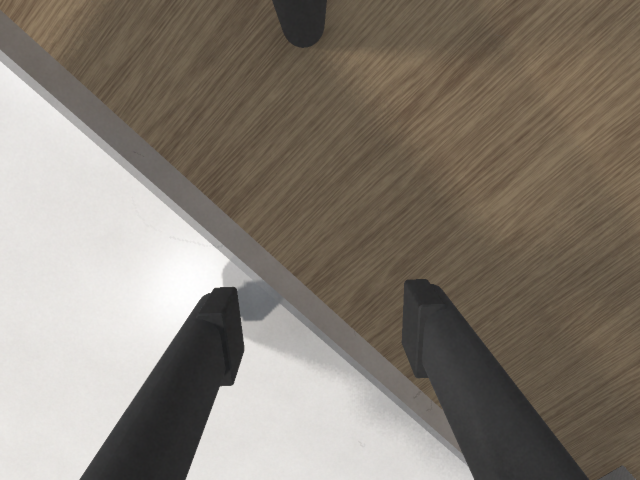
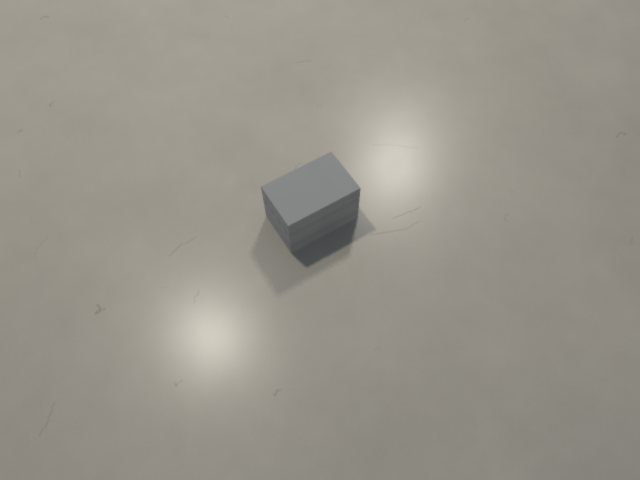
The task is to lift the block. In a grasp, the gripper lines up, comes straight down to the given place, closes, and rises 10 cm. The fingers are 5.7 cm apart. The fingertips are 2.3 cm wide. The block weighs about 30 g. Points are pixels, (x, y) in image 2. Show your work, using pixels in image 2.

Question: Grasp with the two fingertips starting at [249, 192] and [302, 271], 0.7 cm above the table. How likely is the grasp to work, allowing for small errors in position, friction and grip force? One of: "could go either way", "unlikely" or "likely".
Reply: Way in: clear.
The fingers overlap it by 2.2 cm from their tips.
Width at the pads: 2.7 cm
Once gripped, the pads press on it head-on.
Weight: about 30 g
Center of mass: [311, 202], 1.9 cm horizontally from the middle of where it's gripped
The pads can hold that.
Answer: likely
